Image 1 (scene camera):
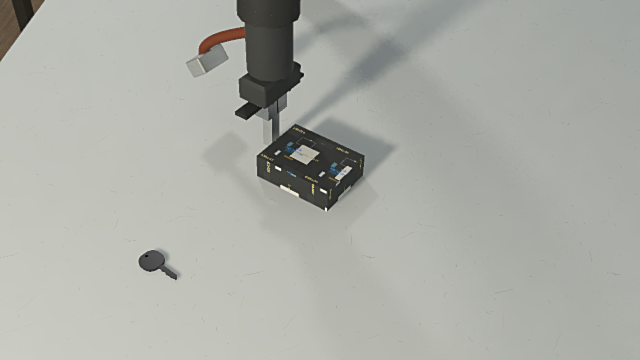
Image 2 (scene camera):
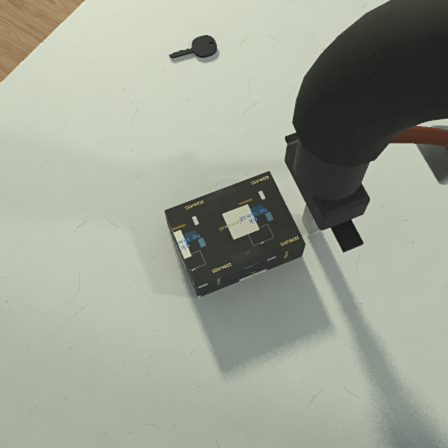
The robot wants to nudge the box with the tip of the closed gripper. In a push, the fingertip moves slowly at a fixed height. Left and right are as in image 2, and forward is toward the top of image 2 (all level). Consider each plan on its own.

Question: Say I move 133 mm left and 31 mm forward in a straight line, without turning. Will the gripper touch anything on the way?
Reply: Yes

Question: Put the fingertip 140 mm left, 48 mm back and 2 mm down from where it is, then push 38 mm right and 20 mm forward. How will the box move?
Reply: It slides along with almost no turn.

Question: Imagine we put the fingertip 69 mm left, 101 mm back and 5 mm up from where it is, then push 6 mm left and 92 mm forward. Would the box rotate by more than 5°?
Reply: No

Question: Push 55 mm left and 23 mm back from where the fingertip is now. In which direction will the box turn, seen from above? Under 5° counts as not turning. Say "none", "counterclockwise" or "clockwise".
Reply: clockwise

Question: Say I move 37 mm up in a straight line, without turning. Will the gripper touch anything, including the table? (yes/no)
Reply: no

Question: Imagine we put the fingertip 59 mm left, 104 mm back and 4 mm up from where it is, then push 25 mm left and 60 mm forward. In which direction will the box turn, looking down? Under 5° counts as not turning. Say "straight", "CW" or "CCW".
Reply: CW

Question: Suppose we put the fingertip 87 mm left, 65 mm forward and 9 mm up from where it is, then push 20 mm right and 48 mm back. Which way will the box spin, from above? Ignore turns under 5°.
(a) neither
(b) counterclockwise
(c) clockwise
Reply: c

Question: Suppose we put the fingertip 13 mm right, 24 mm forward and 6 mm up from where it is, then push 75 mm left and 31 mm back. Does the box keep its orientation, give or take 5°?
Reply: Yes

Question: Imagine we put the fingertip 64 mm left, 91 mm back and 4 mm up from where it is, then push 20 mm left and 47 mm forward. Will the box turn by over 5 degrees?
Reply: Yes

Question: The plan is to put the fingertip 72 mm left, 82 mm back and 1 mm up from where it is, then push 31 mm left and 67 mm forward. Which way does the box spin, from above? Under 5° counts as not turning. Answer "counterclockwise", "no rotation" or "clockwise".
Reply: clockwise
